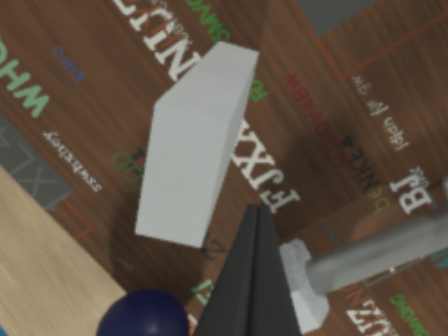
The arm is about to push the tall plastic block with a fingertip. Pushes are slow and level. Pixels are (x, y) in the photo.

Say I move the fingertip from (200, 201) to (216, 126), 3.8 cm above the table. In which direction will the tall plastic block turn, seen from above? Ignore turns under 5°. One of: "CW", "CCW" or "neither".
neither
